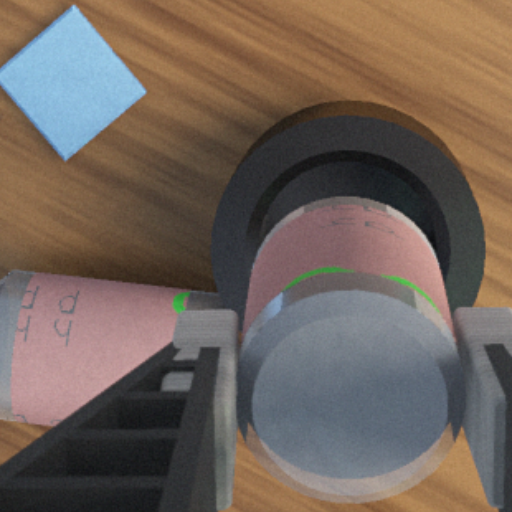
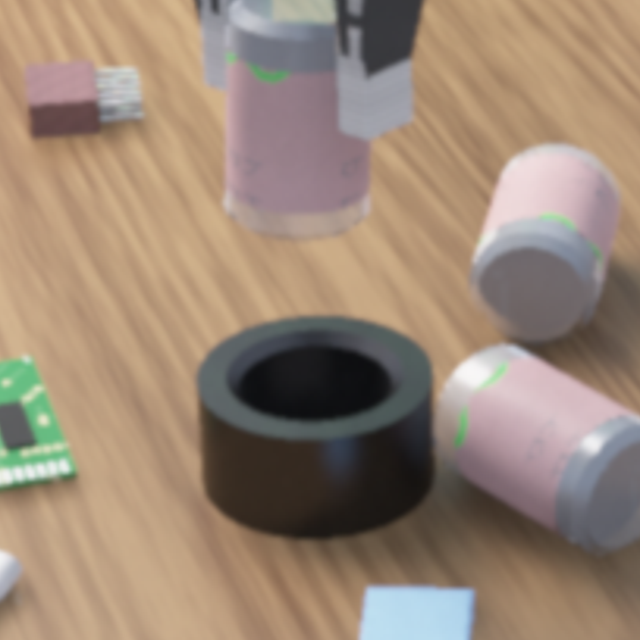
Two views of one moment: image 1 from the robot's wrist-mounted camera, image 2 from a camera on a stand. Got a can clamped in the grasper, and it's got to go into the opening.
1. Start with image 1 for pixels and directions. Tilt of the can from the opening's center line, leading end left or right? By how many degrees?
1 deg left

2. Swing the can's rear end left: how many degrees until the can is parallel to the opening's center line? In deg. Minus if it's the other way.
1

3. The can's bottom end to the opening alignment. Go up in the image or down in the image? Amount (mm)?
2.9 mm down

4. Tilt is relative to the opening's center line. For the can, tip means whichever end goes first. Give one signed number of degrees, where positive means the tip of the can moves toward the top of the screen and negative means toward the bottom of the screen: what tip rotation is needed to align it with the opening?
-6

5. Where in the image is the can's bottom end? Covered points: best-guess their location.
(345, 282)

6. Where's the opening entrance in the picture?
(347, 251)

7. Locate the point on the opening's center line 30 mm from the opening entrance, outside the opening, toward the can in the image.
(344, 299)

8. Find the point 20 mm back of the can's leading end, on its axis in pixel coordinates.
(347, 340)

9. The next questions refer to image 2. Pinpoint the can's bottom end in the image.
(296, 217)

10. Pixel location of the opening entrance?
(315, 375)

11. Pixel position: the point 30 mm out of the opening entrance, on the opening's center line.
(309, 224)

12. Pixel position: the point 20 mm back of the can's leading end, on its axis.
(299, 107)

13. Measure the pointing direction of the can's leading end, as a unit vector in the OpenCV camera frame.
[-0.04, 0.91, 0.41]

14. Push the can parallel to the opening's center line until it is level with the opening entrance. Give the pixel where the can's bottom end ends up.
(302, 381)

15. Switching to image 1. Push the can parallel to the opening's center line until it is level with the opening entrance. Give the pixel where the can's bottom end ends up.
(347, 232)

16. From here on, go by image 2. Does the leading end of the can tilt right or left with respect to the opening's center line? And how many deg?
3 deg left

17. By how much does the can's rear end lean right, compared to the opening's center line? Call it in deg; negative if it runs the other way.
3
